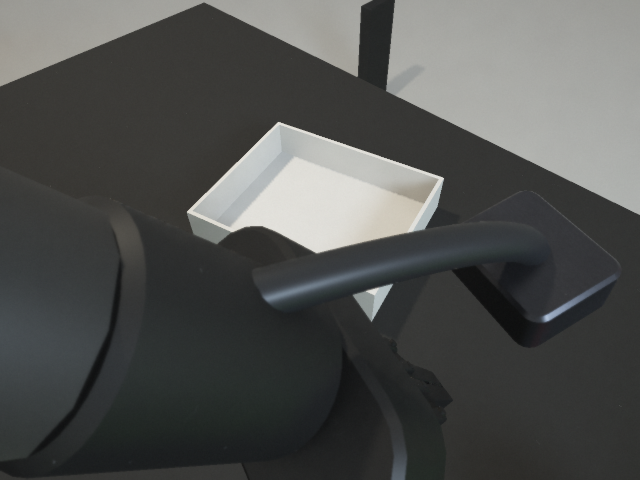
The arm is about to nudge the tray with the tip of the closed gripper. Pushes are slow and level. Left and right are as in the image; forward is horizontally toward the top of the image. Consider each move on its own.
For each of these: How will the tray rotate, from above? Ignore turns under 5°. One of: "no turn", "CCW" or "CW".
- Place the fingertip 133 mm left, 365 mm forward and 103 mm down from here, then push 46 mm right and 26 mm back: CW
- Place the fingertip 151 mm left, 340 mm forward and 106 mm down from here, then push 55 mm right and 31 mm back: CW
